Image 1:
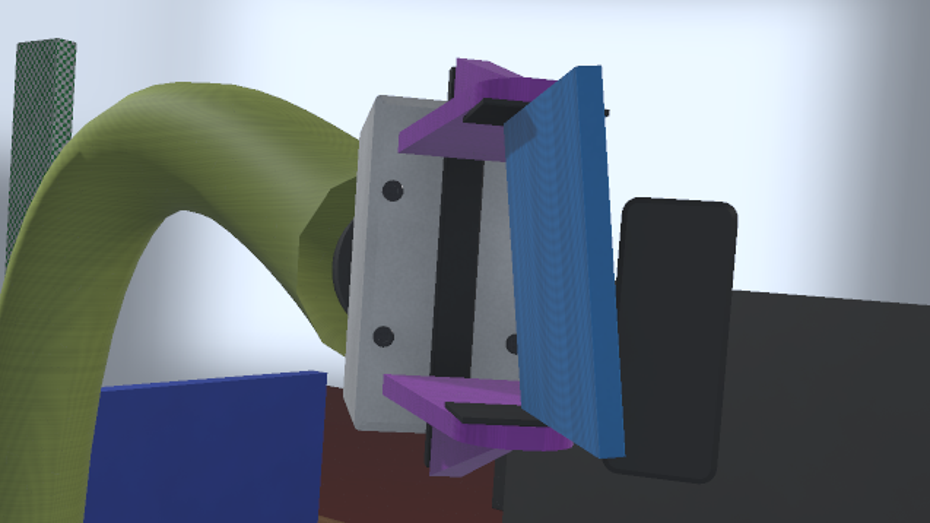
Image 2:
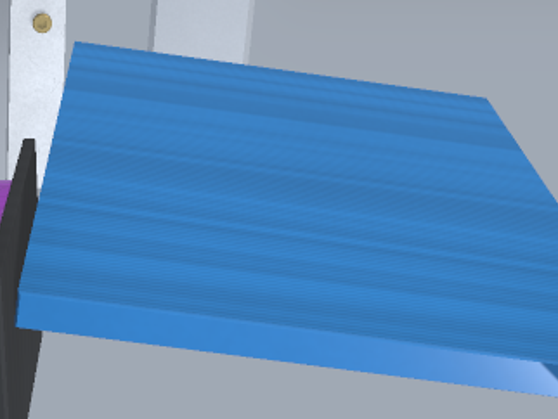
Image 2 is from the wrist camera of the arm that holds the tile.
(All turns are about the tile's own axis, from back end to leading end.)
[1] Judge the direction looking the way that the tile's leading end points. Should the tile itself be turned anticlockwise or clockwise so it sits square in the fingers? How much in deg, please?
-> Anticlockwise, 7°

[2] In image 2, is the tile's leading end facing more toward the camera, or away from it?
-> Away
